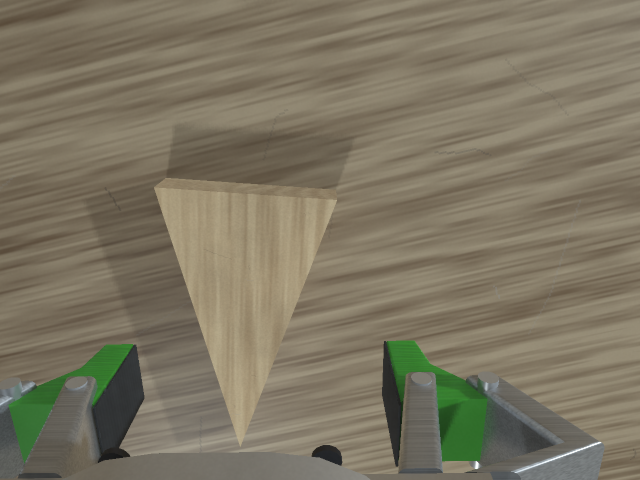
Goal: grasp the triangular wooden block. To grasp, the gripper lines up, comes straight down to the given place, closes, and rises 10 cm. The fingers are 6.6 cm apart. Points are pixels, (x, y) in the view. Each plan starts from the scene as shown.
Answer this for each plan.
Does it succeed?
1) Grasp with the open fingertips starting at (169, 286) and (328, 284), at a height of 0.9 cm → Yes
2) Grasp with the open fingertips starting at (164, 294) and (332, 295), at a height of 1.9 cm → No
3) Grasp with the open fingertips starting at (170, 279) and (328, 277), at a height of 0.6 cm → Yes
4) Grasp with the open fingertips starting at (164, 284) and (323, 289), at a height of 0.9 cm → Yes
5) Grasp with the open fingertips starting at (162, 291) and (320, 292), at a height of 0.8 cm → Yes
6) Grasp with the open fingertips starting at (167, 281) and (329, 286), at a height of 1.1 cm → Yes
